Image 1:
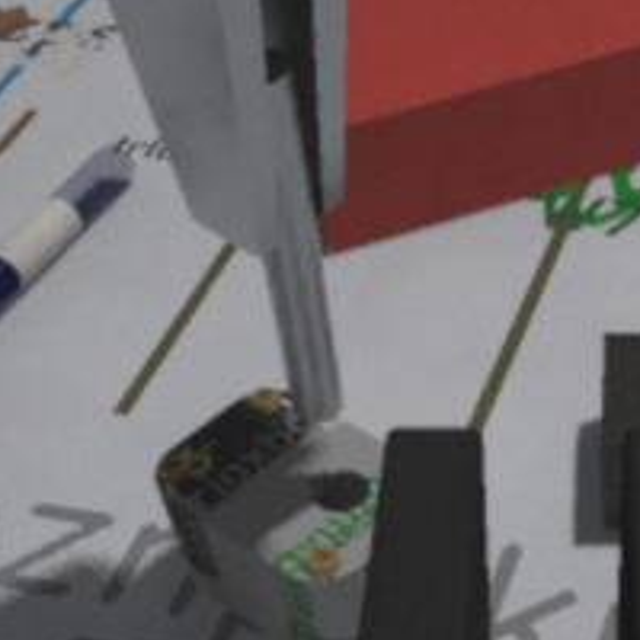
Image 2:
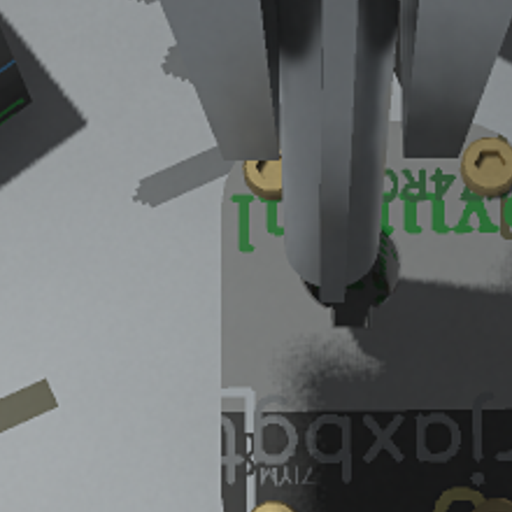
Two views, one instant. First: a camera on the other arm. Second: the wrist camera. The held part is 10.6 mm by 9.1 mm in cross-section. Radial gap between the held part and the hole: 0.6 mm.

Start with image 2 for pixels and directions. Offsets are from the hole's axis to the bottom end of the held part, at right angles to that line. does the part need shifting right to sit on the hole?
yes
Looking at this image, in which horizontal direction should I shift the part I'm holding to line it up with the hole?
To the right.
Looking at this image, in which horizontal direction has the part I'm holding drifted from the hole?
To the left.
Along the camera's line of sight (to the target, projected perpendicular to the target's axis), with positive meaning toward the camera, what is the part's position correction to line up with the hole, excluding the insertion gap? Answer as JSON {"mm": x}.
{"mm": -3}
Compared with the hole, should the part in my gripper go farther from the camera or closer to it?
It should go farther from the camera.
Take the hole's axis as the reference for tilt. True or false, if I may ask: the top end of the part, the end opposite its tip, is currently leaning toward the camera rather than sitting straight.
False
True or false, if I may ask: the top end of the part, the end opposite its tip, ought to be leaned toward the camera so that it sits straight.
True
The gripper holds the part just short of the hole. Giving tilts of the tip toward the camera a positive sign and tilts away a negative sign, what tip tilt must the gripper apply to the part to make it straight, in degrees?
-5°
